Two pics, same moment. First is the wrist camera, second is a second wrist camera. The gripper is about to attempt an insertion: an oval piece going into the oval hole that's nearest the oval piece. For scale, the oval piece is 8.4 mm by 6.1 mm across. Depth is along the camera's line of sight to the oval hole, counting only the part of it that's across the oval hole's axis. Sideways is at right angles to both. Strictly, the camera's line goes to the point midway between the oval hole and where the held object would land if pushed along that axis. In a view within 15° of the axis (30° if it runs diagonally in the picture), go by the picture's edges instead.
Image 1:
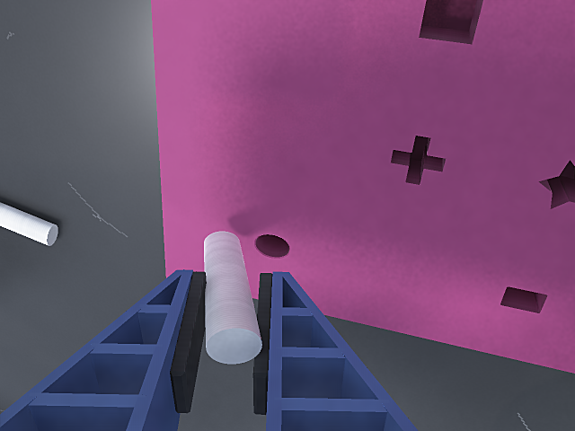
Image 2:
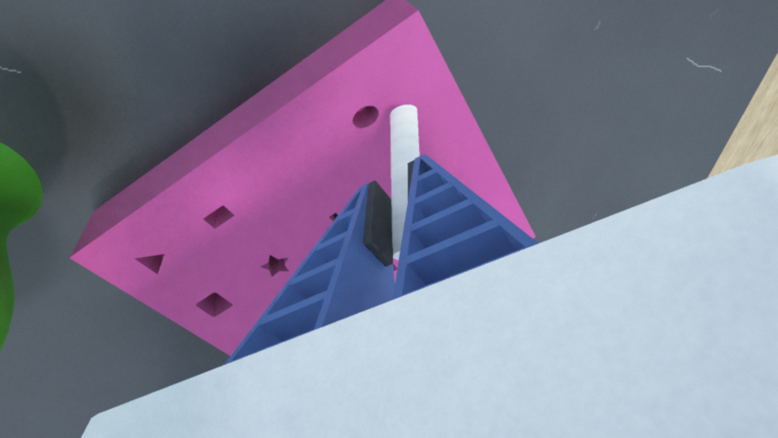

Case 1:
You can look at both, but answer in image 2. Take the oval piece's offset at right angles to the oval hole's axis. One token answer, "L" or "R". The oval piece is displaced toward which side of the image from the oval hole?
R
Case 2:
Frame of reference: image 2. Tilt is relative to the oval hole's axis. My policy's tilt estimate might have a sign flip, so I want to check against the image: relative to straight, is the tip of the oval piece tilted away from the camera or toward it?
The tip is tilted toward the camera.
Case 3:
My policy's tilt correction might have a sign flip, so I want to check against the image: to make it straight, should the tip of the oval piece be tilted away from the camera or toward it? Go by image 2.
The tip should be tilted away from the camera.
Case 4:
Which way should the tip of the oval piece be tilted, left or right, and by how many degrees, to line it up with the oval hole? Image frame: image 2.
Left, 20 degrees
